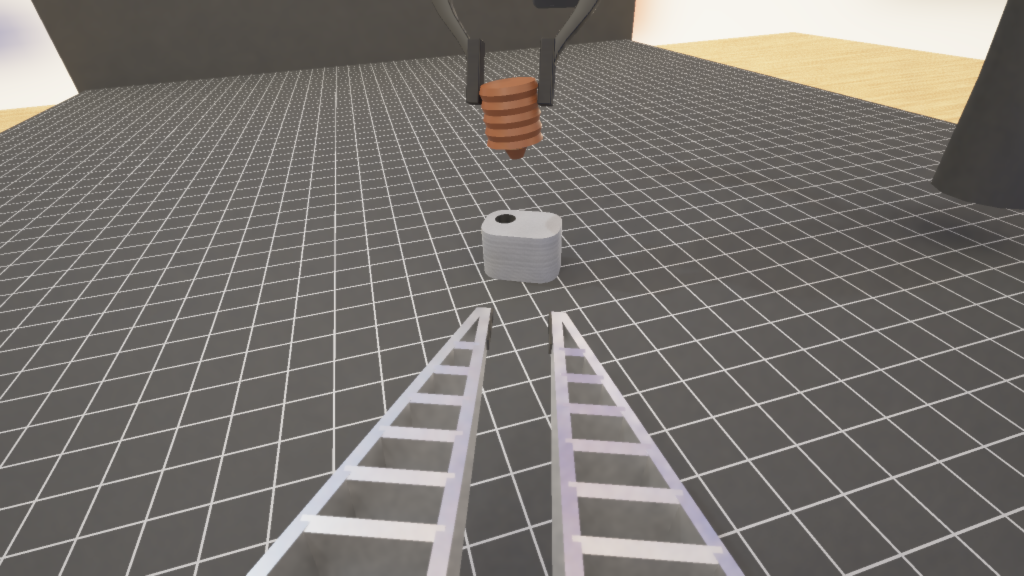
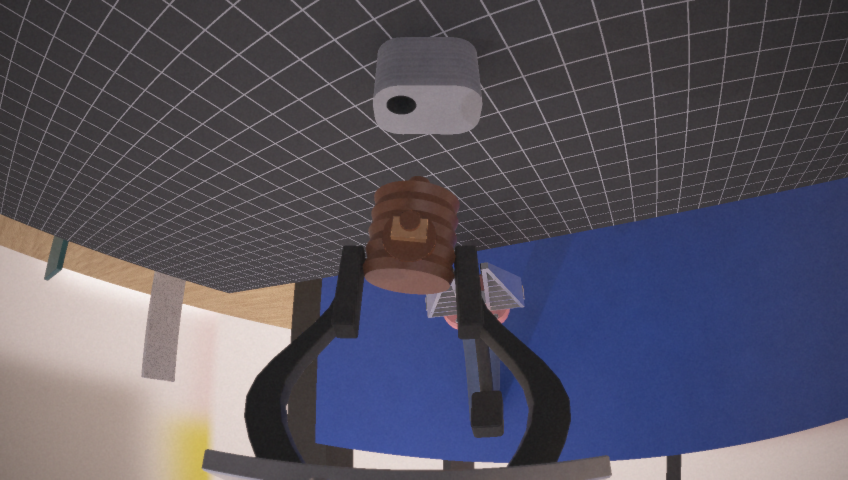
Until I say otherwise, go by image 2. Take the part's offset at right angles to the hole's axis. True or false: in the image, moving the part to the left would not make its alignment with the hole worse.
True
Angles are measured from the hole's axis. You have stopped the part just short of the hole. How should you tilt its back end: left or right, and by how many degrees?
Right, 6°
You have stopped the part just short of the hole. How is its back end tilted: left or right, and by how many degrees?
Left, 6°
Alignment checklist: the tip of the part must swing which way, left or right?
left
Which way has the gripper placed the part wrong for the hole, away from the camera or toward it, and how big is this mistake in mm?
Toward the camera, 1.8 mm.
